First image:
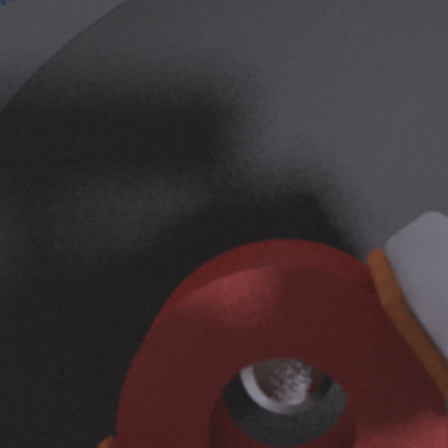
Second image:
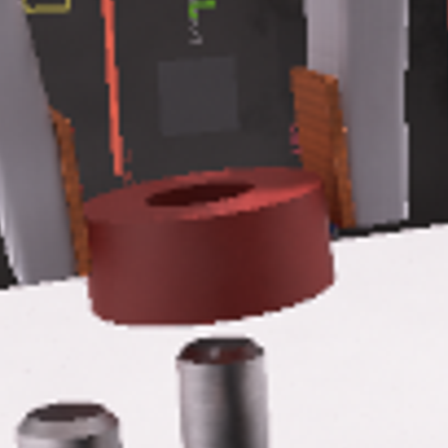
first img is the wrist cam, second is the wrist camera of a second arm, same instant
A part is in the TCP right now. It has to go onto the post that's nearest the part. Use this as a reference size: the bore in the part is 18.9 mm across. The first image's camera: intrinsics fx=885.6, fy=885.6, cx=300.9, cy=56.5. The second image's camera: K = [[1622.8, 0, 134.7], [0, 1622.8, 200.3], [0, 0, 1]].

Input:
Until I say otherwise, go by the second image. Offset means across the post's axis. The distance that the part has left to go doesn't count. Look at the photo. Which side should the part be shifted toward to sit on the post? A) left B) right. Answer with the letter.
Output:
B
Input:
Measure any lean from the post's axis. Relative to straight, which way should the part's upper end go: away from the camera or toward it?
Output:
Its upper end should go away from the camera.
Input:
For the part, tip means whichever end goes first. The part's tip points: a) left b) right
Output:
b
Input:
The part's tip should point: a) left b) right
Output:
a
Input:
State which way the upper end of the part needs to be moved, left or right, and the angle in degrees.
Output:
Right, 4 degrees
